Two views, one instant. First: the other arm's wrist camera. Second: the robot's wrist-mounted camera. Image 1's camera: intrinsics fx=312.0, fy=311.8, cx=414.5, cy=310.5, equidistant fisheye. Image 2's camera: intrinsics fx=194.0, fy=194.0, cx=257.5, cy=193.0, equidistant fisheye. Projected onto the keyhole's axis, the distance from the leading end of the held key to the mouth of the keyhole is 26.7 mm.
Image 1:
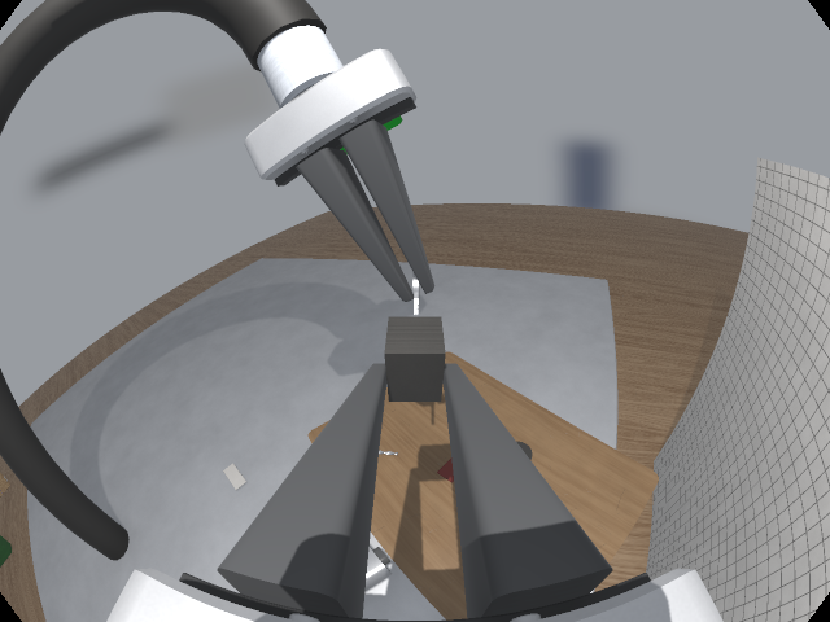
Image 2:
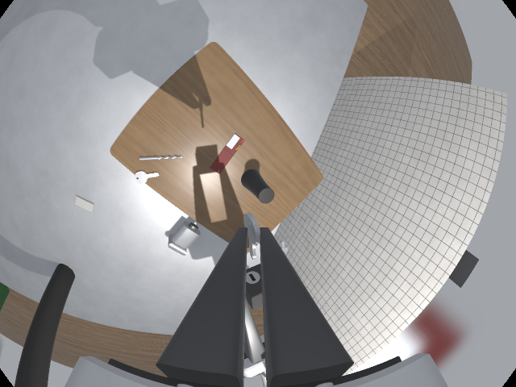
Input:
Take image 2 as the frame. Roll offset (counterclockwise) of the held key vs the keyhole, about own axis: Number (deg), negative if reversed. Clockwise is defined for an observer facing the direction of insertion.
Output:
-3
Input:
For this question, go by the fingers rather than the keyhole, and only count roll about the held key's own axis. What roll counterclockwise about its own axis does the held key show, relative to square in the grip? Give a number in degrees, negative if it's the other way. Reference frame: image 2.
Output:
25
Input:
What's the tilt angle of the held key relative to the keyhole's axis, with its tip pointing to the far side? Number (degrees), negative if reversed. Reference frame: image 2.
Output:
-1
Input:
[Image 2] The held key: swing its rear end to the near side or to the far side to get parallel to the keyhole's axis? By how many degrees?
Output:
near side, 1 deg
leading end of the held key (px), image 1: [415, 316]
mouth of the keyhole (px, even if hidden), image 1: [411, 346]
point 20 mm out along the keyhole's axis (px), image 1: [411, 323]
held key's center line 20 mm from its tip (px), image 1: [416, 298]
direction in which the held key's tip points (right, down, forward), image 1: [-0.01, 0.56, -0.83]
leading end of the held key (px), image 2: [253, 258]
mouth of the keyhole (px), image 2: [252, 277]
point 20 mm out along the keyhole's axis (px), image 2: [251, 264]
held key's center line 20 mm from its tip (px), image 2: [252, 240]
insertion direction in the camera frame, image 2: [0.03, 0.86, 0.51]
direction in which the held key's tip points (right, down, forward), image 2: [0.02, 0.87, 0.50]
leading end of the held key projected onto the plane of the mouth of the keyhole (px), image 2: [254, 276]
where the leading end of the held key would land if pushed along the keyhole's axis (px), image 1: [416, 346]
